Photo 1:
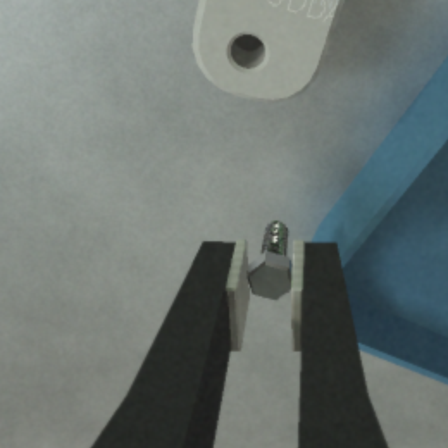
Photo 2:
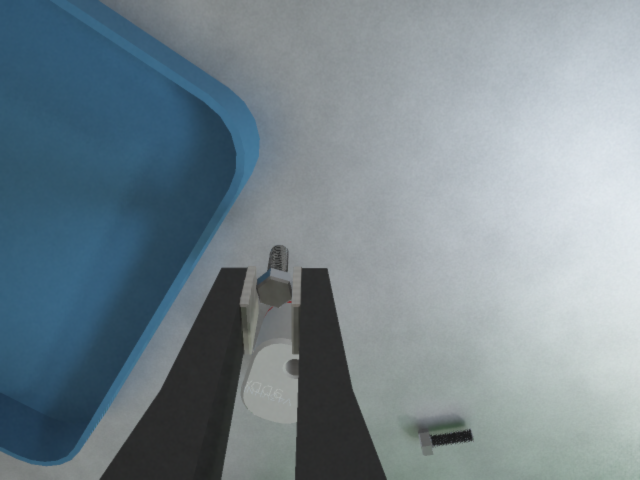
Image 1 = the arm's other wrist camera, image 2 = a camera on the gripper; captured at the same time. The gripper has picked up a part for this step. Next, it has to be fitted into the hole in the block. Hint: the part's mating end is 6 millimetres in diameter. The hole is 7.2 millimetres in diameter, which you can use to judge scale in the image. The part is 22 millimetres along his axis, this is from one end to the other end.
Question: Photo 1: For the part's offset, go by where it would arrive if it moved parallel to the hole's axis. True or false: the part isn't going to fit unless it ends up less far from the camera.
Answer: True
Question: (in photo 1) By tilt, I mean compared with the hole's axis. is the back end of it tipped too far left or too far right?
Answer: left
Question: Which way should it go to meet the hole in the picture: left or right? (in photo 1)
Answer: Left
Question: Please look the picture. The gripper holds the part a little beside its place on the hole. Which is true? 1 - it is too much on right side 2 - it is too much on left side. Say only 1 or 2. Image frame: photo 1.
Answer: 1
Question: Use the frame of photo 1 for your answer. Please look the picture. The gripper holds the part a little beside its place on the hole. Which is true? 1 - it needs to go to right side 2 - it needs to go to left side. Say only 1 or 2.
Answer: 2
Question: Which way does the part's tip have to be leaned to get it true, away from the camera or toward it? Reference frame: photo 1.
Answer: Toward
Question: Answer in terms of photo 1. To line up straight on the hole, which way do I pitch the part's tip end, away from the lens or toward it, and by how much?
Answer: Toward the lens, 5.2°
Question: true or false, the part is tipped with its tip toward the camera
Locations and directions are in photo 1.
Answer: false
